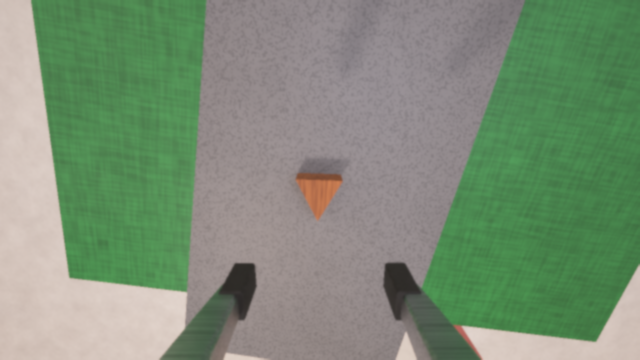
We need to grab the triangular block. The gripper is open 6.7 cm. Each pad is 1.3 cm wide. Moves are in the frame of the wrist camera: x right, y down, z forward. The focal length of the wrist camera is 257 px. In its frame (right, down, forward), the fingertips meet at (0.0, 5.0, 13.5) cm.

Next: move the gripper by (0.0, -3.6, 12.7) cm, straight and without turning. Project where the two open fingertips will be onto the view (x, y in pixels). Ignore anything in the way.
(287, 193) and (352, 193)

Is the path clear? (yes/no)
yes

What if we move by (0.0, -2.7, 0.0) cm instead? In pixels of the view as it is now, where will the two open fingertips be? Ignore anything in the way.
(256, 223) and (383, 223)

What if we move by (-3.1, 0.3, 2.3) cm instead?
(214, 267) and (323, 266)

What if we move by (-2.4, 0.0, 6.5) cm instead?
(245, 244) and (331, 244)

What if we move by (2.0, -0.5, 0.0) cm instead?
(294, 265) and (421, 265)

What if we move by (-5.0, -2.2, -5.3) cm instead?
(56, 269) and (267, 269)

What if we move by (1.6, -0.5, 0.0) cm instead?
(286, 265) and (414, 264)

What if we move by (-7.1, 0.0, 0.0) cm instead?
(122, 275) and (249, 275)
